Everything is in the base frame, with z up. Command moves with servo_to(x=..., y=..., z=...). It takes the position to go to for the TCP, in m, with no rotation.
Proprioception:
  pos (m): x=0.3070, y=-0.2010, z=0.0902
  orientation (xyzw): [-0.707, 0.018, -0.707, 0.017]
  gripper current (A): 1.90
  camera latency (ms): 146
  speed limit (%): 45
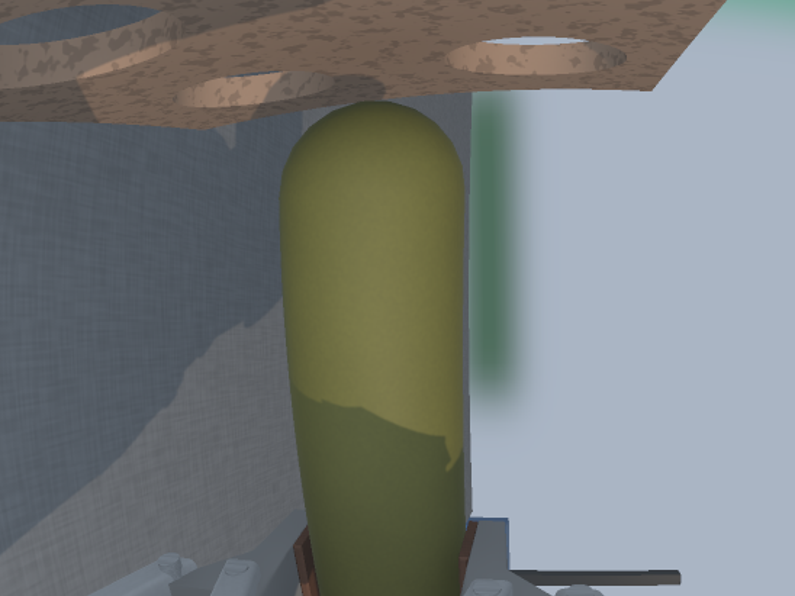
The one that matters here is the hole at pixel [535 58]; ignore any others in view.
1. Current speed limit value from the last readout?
45%

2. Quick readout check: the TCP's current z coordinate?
0.0902 m
